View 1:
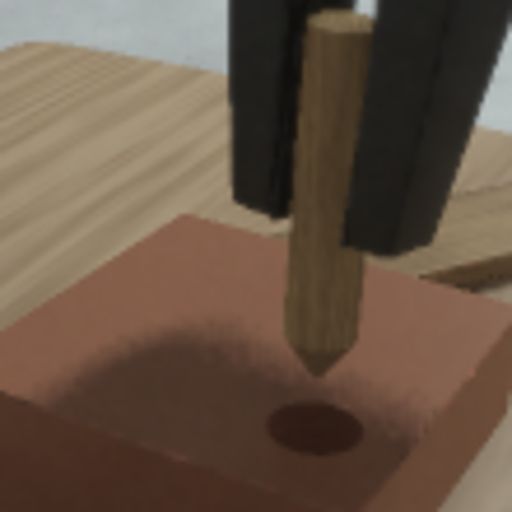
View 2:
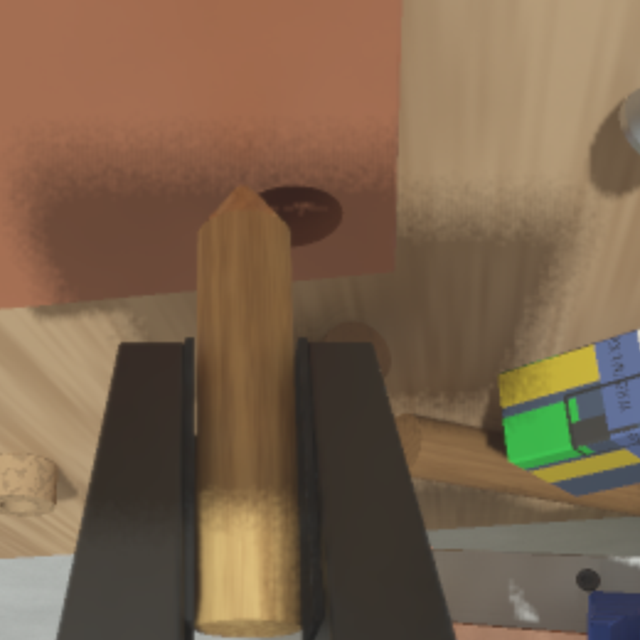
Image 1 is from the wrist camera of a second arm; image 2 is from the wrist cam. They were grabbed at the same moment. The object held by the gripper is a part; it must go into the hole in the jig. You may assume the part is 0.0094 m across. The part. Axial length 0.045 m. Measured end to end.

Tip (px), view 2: x=243, y=191
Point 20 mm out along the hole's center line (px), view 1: x=328, y=277
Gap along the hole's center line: 2.0 mm
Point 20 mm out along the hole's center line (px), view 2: x=296, y=380
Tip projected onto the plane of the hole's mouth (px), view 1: x=315, y=387
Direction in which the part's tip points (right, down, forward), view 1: [-0.13, 0.86, 0.49]
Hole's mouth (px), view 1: x=315, y=427
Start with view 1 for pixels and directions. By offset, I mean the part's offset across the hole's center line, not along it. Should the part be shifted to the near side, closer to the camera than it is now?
Yes
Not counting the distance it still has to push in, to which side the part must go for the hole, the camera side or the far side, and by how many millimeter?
To the camera side, 9.5 mm.
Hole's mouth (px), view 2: x=289, y=218
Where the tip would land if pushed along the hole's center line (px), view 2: x=243, y=174
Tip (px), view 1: x=317, y=373
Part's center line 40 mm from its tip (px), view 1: x=344, y=65
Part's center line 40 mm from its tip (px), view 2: x=246, y=571
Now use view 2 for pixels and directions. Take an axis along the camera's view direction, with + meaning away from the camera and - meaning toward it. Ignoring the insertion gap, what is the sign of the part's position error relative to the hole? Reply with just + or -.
-
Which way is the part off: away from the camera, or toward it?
toward
